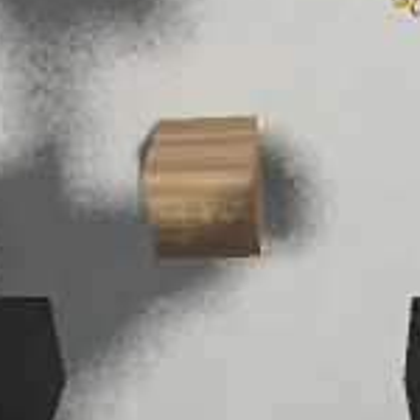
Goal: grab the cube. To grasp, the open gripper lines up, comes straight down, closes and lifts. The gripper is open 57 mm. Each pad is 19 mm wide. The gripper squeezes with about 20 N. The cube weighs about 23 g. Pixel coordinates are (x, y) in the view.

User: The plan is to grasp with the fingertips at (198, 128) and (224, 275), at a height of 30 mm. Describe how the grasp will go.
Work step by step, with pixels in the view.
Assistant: Way in: clear.
The fingers overlap it by 4 mm from their tips.
Width at the pads: 33 mm
Once gripped, the pads press on it head-on.
Weight: about 23 g
Center of mass: (207, 186), 3 mm horizontally from the middle of where it's gripped
The pads can hold that.
Answer: It's held firmly, and lifts cleanly.
